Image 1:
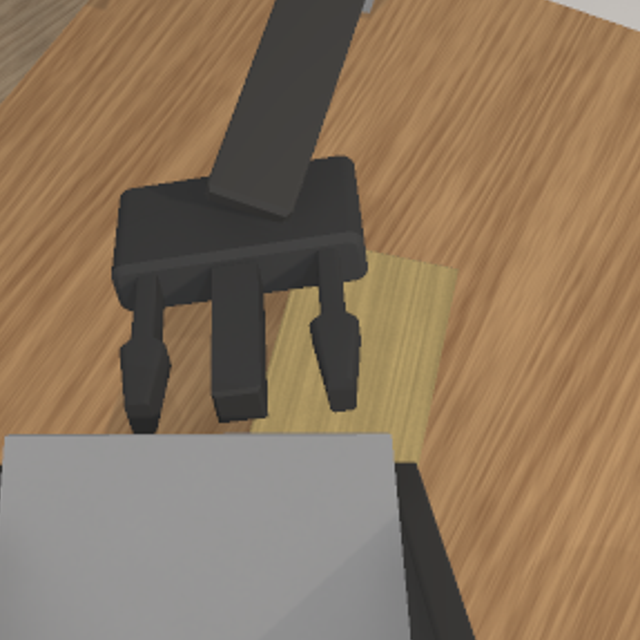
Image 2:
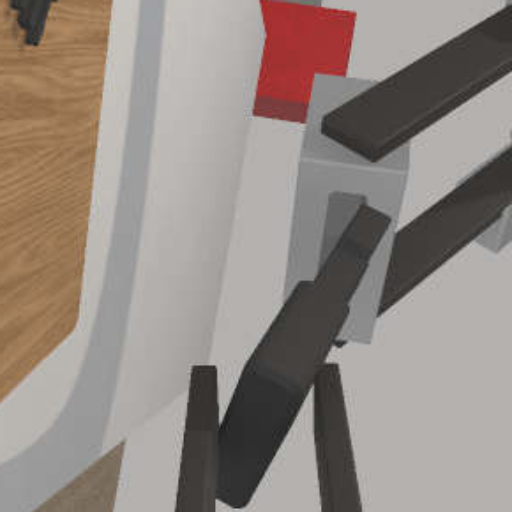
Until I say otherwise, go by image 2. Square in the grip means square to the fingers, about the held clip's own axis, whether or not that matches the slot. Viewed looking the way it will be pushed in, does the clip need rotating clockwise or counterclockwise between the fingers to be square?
counterclockwise
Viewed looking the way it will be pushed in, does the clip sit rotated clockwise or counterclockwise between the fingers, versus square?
clockwise
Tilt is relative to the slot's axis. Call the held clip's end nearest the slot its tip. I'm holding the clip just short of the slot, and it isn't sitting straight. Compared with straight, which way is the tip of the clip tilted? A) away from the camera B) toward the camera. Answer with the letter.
A
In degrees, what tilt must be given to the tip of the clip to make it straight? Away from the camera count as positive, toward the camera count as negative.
-2°
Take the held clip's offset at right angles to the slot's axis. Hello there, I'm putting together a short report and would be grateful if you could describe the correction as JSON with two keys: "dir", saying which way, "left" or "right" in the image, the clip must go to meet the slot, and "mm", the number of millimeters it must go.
{"dir": "left", "mm": 2.4}
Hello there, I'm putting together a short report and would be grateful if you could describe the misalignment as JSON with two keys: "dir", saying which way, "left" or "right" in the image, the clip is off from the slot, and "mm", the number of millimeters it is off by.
{"dir": "right", "mm": 2.4}
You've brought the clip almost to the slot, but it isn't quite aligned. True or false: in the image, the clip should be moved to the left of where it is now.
True
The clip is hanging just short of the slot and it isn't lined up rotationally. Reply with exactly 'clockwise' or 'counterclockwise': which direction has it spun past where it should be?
clockwise
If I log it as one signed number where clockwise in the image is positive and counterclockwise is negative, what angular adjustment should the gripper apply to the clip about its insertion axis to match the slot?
-11°
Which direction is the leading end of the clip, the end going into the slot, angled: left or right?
right
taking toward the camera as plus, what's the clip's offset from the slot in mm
+4.9 mm
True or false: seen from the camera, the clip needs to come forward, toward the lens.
False
